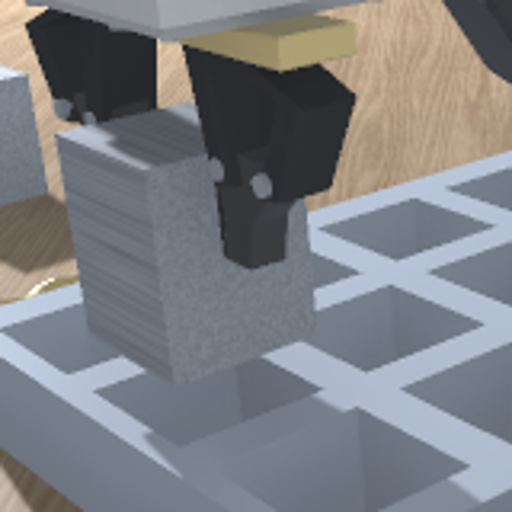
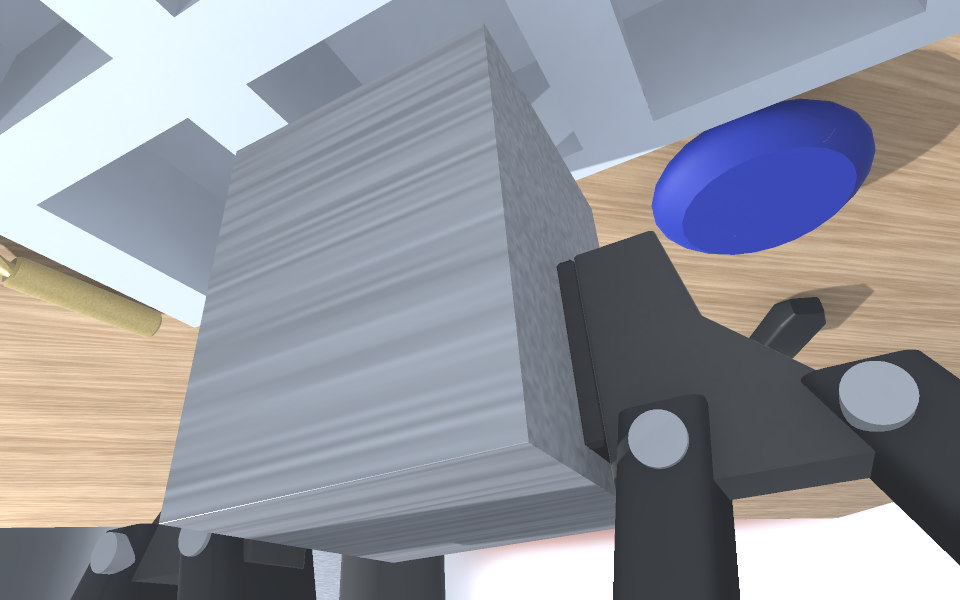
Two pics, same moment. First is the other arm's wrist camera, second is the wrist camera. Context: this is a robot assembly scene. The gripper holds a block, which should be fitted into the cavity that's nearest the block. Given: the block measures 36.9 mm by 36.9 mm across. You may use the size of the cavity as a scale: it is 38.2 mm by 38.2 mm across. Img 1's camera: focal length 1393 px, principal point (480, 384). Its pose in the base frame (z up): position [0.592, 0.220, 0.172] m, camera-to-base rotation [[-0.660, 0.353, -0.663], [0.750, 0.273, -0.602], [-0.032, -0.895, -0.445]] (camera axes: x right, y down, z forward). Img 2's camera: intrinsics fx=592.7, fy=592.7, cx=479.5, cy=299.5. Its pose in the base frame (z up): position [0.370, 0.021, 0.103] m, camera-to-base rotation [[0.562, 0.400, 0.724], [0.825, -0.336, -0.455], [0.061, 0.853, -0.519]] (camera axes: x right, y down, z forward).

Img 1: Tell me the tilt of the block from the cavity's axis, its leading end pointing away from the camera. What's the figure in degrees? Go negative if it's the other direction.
0
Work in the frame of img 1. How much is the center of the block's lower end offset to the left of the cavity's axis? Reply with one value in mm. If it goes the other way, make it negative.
-0.6
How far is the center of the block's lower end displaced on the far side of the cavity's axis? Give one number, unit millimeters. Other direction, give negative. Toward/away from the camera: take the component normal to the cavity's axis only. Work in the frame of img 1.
0.1
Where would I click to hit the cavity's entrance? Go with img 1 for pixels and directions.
(207, 390)
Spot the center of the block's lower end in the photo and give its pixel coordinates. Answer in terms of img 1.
(202, 335)
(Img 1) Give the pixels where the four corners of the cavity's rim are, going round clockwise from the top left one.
(92, 391), (232, 341), (324, 389), (179, 447)
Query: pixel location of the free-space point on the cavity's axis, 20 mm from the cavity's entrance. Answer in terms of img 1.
(197, 310)
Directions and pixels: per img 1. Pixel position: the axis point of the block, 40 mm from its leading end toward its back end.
(180, 164)
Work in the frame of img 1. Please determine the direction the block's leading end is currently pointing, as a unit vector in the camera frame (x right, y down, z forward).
[0.03, 0.89, 0.45]
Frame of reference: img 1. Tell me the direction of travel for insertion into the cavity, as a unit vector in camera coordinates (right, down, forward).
[0.03, 0.89, 0.45]
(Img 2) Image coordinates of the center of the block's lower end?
(429, 182)
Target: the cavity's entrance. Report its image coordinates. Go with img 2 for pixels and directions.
(428, 119)
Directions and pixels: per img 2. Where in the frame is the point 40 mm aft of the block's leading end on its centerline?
(436, 455)
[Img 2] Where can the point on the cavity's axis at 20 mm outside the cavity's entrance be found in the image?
(430, 218)
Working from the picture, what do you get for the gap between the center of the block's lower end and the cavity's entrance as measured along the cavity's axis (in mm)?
13.7 mm
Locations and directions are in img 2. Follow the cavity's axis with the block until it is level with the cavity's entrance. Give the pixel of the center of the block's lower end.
(427, 116)
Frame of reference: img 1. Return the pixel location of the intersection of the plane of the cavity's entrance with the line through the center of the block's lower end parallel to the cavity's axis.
(210, 389)
